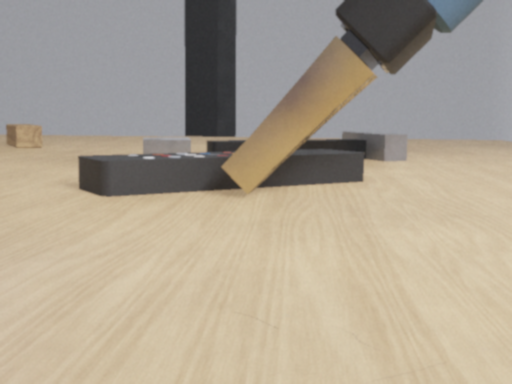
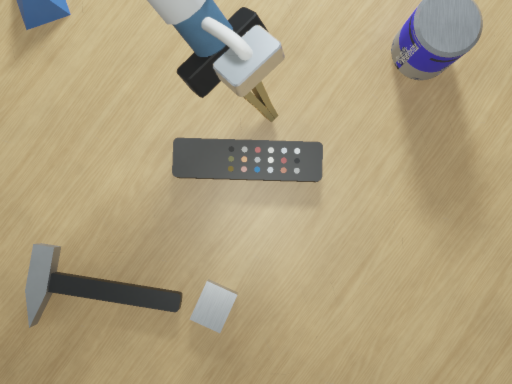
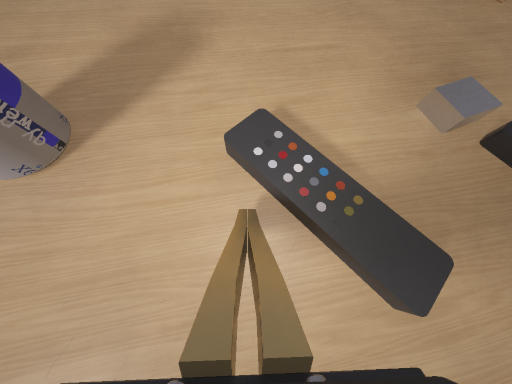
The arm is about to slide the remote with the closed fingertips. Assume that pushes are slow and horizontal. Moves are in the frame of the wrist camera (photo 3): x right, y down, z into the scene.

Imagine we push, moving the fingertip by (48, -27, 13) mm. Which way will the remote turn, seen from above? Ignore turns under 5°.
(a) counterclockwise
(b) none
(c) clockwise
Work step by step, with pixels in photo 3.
The push goes from (247, 221) to (307, 185).
In photo 3, it goes mostly right.
The center of mass is at (321, 196).
The push's line passes above the center of mass.
Pushing right, above the center of mass, turns it clockwise.
Answer: c
